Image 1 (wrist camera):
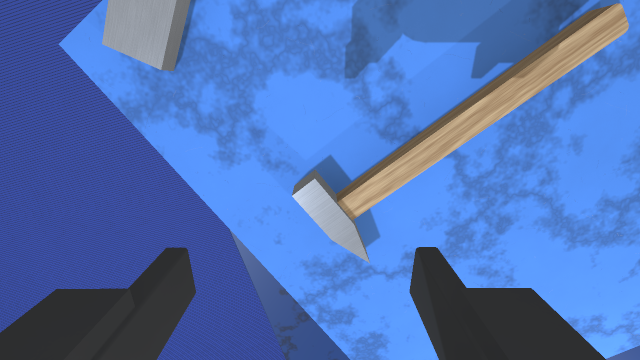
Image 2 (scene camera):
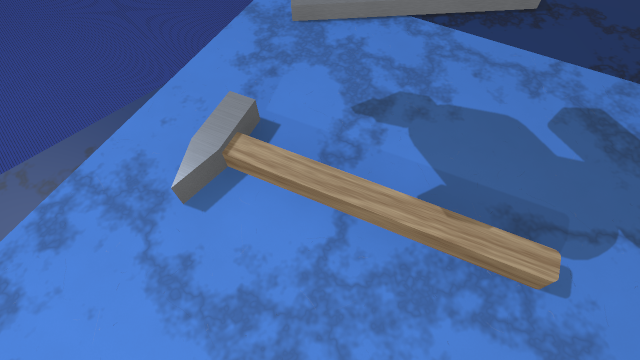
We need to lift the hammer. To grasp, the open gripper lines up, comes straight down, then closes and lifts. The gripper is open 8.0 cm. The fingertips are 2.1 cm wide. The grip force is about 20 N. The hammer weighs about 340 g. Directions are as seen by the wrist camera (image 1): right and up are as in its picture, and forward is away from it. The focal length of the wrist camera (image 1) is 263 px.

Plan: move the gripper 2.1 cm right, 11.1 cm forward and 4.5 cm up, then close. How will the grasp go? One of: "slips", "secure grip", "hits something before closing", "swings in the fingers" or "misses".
hits something before closing

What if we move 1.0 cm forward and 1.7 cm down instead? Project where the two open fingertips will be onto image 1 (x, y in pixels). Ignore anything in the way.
(205, 304) and (402, 303)

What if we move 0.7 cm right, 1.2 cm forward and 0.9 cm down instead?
(223, 281) and (418, 281)

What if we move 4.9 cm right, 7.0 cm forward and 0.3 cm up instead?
(324, 226) and (450, 226)

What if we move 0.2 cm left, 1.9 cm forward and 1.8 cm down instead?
(209, 296) and (392, 296)
